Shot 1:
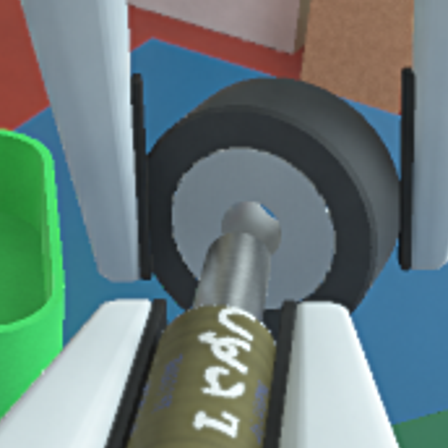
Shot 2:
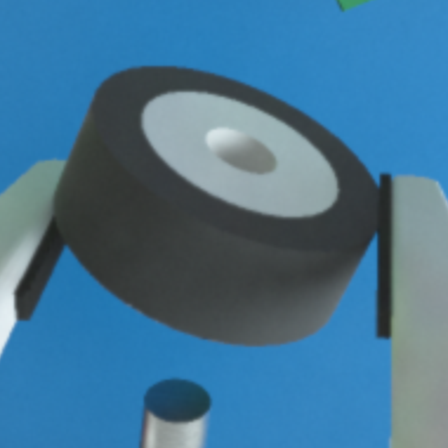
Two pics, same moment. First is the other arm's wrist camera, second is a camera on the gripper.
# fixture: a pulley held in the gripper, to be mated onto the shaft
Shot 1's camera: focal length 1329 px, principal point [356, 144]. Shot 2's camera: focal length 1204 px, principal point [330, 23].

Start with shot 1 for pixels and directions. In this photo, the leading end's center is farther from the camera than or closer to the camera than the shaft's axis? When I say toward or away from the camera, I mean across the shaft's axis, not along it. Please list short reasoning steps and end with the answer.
Shot 1: leading end at [251, 231], shaft at [238, 262]
Shot 2: leading end at [197, 244], shaft at [177, 400]
Let g be the gap along the axis, d the offset away from shot 1's camera, and s the offset to the right in shot 1
s ≈ 1.0 mm
In shot 1 it looks 5.4 mm out along the axis: 0.45 g - 0.89 d = 5.4
In shot 2 it looks 21.4 mm out along the axis: 0.77 g + 0.63 d + 0.08 s = 21.4
Solving: g = 23.1 mm, d = 5.6 mm
=> Farther
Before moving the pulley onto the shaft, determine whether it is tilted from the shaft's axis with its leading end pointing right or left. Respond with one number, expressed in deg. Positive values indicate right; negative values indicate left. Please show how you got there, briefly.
Leading end at [251, 231]
10 mm back along its center line: [272, 208]
If it were straight, that would be at [256, 206]
The difference has a component of 15.9 px right
At about 5.81 px/mm, that's 15.9 / 5.81 = 2.7 mm
Its tail end leans asin(2.7 / 10) = 16° that way, so its leading end points left
=> -16
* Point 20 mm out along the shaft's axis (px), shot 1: [250, 207]
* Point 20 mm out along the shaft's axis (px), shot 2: [191, 284]
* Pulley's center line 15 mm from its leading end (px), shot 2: [238, 158]
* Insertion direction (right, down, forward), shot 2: [-0.14, 0.92, 0.36]
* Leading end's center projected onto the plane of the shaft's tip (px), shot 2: [182, 375]
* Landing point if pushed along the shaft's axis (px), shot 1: [237, 296]
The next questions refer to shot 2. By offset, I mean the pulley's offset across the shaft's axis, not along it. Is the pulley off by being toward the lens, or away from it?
Away from the lens, 5.7 mm.
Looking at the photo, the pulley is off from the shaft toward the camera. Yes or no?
No
